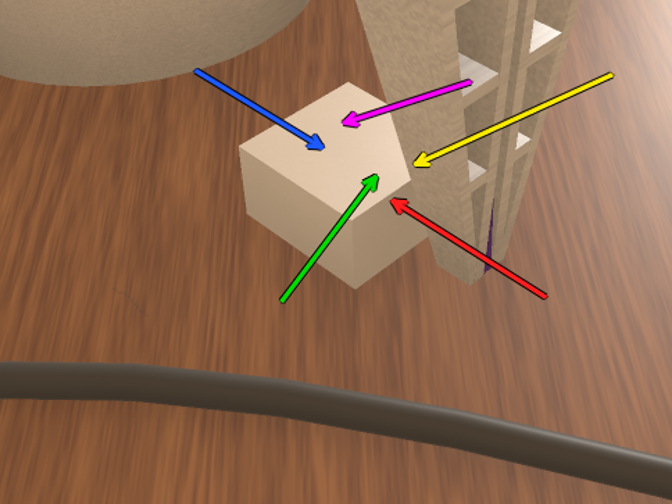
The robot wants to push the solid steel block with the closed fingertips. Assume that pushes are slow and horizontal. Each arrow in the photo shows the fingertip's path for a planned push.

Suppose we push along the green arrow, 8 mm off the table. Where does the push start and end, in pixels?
From [282, 300] to [375, 177]

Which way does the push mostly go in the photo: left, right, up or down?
up

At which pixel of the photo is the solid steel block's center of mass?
[351, 180]

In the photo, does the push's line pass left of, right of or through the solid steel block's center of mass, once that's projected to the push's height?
Right of it

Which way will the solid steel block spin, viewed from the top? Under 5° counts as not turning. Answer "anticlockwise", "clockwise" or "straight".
anticlockwise
